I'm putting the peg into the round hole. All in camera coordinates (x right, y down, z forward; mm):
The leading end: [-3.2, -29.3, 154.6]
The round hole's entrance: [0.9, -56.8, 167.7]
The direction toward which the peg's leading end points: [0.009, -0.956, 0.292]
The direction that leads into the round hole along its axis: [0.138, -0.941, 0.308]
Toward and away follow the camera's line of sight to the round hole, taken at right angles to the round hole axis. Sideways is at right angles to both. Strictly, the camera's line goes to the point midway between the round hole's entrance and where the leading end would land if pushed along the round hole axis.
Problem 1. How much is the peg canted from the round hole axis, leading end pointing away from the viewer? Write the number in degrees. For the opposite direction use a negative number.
0

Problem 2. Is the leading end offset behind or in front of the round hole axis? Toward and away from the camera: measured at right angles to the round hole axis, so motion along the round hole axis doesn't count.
in front

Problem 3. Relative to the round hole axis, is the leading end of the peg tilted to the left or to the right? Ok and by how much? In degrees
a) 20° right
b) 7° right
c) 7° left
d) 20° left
c
